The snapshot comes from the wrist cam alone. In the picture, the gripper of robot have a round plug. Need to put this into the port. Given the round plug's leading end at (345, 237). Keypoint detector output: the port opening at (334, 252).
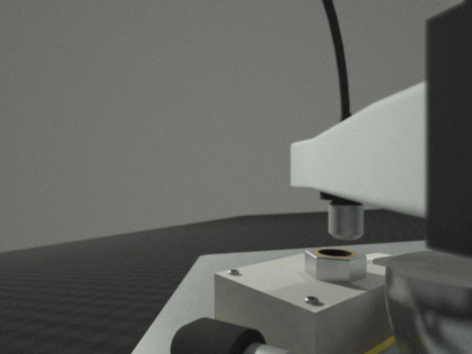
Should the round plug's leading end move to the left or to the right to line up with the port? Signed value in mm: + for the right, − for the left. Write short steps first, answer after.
Leading end at (345, 237), port at (334, 252)
Gap along the axis ≈ 7.5 mm
Pushed straight in, it lands at (345, 258)
Its miss has a component of 10.9 px to the right
Scale that way ≈ 2.78 px/mm
Offset = 10.9 / 2.78 = 3.9 mm
Final answer: -3.9
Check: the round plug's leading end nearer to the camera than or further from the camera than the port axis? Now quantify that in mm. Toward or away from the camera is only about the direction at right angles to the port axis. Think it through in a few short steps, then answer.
Leading end at (345, 237), port at (334, 252)
Gap along the axis ≈ 7.5 mm
Pushed straight in, it lands at (345, 258)
Its miss has a component of 4.9 px nearer to the camera
Scale that way ≈ 0.6 px/mm
Offset = 4.9 / 0.6 = 8.2 mm
Final answer: nearer, 8.2 mm
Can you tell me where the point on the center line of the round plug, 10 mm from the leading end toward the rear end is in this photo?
(345, 210)
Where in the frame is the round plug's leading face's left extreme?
(333, 237)
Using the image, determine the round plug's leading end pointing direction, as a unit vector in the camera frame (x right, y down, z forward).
[0.00, 1.00, 0.00]
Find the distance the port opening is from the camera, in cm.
13.9 cm
